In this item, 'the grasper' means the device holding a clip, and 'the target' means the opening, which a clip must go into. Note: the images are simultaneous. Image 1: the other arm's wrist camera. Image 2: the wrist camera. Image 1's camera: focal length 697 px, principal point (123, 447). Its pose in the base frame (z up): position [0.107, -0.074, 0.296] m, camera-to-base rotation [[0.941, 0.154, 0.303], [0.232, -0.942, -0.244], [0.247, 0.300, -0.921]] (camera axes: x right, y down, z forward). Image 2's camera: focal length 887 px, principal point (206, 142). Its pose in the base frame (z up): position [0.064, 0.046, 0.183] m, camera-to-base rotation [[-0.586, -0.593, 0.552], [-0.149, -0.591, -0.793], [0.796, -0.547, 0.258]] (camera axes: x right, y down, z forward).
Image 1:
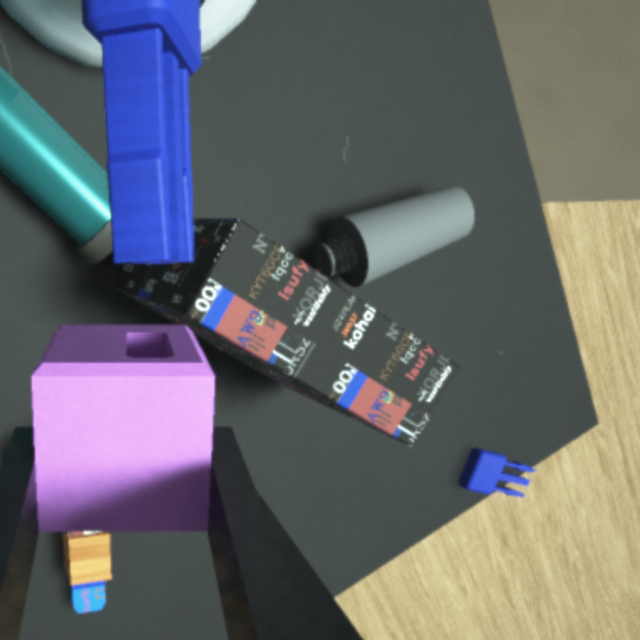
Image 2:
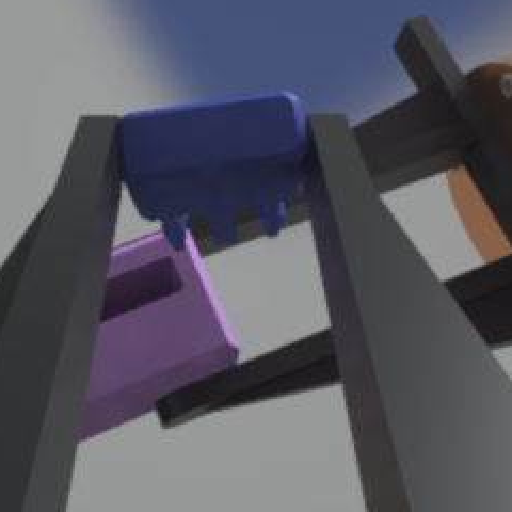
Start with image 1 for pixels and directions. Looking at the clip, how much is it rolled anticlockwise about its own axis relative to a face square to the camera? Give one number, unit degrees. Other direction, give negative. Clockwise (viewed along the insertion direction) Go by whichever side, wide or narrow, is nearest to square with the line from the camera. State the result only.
-13

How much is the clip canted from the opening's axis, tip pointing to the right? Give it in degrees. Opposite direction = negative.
+3

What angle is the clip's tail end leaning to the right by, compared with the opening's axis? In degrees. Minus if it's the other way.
-3

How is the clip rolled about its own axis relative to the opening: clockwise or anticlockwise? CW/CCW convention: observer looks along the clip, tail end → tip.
Clockwise

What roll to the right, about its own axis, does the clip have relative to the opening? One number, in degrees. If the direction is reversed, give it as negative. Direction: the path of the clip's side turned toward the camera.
-15

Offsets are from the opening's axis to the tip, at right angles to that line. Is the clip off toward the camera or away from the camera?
toward the camera

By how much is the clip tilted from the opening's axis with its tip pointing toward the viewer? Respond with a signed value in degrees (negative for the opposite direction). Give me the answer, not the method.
+6

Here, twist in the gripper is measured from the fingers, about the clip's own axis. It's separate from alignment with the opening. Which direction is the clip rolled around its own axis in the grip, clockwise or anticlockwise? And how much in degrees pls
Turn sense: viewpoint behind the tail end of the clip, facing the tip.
7° anticlockwise
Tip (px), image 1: (156, 262)
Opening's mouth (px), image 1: (148, 343)
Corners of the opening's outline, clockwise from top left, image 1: (126, 332), (167, 332), (175, 357), (126, 357)
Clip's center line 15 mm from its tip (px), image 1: (151, 126)
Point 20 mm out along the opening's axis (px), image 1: (150, 201)
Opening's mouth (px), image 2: (126, 292)
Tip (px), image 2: (223, 225)
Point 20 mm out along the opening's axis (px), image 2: (118, 252)
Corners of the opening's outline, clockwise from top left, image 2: (66, 295), (170, 254), (185, 289), (79, 331)
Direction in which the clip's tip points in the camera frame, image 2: [0.06, 0.35, 0.93]
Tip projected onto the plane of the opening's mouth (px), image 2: (220, 253)
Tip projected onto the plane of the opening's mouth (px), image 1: (155, 371)

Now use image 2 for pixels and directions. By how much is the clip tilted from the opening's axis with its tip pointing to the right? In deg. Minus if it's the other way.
+5
